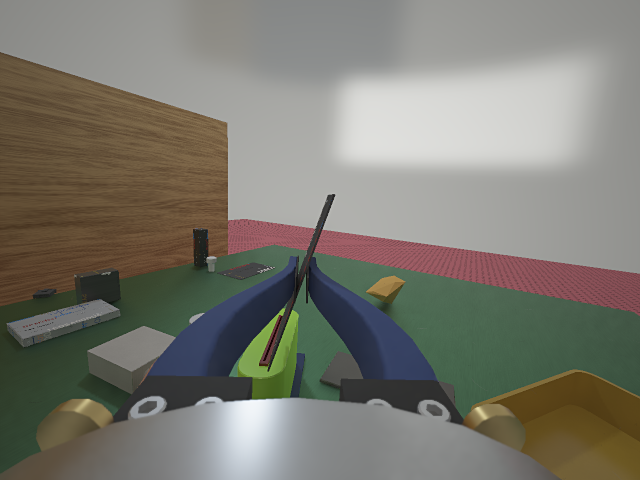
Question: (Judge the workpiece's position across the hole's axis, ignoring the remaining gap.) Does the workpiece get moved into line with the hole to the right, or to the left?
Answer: left

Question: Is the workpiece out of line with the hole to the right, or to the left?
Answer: right

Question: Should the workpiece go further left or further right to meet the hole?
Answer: left

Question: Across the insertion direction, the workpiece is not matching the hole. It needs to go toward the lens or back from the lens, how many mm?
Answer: Back from the lens, 25.5 mm.

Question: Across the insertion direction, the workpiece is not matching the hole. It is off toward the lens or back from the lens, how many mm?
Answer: Toward the lens, 25.5 mm.

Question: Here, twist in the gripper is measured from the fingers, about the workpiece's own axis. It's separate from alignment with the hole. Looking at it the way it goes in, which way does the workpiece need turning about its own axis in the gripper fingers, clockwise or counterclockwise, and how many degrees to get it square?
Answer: 2° counterclockwise

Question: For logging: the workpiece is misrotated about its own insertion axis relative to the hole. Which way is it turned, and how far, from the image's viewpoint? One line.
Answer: counterclockwise 3 degrees

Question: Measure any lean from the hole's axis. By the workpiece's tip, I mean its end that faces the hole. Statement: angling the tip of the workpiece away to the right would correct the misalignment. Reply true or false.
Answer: true

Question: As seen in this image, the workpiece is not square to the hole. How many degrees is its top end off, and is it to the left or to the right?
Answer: 17 degrees, to the right

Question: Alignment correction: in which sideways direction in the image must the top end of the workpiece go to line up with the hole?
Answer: Left
